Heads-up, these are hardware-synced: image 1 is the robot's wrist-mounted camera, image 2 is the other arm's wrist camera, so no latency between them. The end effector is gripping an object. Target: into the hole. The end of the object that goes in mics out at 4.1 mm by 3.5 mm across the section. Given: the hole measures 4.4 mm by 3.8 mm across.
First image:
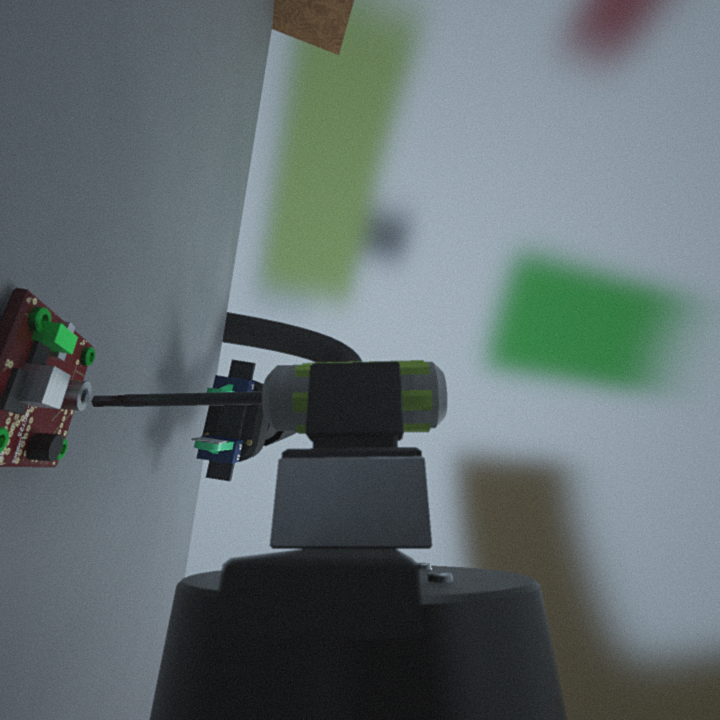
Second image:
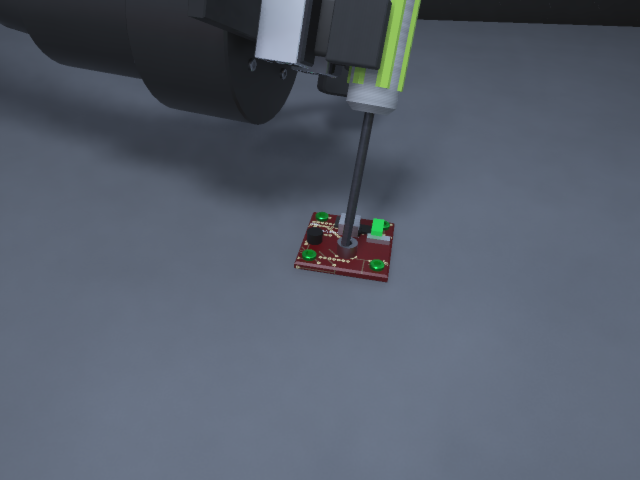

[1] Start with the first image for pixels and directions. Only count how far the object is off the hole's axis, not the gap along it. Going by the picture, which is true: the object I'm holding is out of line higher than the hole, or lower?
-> lower
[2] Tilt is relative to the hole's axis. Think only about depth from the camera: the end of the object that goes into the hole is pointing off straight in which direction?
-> Away from the camera
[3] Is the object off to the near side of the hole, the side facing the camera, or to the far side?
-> far
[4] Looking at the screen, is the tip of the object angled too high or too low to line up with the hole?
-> Too low
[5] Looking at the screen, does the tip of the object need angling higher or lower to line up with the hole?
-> Higher
